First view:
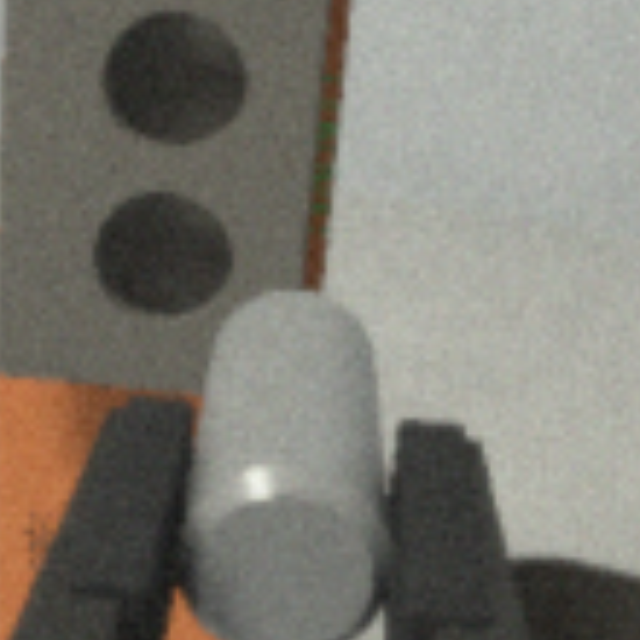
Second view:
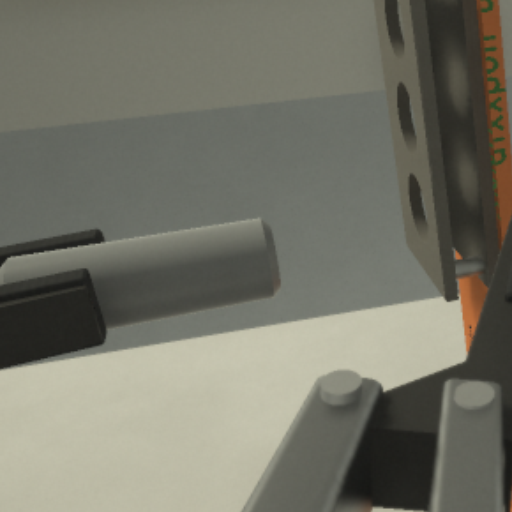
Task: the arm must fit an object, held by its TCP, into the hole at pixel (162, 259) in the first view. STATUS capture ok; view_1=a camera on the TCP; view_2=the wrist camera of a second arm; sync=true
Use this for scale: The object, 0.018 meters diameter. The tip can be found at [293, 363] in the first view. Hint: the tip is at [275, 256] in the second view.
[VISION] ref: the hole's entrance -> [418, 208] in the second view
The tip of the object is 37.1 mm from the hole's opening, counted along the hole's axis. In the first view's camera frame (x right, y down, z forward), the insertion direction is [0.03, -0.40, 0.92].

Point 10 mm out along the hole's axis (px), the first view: [154, 284]
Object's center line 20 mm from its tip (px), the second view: [177, 273]
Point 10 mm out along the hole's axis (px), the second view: [379, 215]
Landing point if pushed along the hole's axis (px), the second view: [436, 223]
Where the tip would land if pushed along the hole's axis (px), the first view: [302, 257]
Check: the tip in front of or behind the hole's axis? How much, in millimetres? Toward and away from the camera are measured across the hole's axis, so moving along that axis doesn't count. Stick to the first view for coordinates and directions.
In front, 4.2 mm
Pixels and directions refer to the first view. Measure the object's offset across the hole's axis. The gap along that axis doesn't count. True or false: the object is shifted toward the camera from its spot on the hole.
True
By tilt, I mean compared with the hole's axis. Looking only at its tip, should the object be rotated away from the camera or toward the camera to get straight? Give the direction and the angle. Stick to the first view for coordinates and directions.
Toward the camera, 2°
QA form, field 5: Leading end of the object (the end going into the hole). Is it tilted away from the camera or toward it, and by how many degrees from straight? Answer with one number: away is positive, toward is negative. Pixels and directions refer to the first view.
2°
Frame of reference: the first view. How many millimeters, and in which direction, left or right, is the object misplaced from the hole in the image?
17.9 mm, right
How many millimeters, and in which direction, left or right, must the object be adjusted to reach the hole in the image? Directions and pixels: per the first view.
17.9 mm, left
